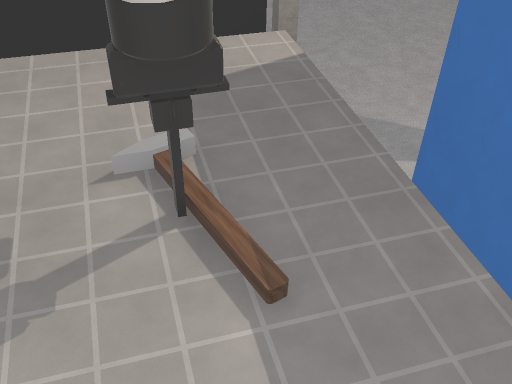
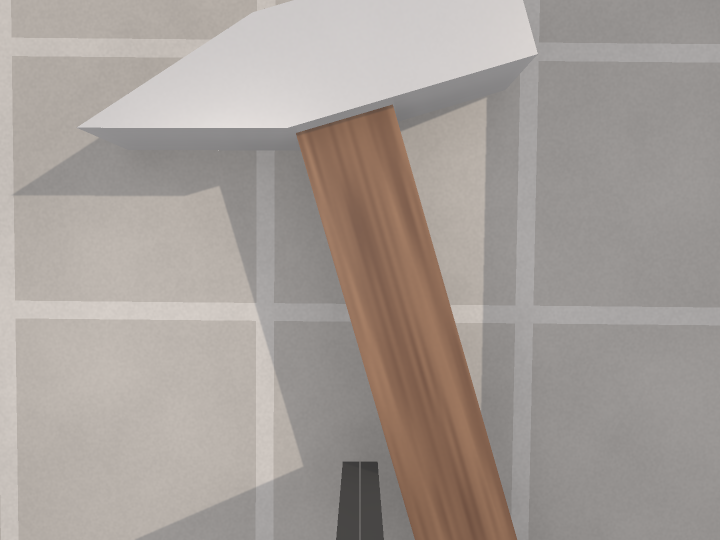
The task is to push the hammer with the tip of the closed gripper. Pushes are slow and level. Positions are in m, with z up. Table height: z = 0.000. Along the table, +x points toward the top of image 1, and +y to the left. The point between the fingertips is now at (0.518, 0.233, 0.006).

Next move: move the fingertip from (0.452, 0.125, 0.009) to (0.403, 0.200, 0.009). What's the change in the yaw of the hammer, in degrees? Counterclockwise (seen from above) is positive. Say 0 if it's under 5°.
-19
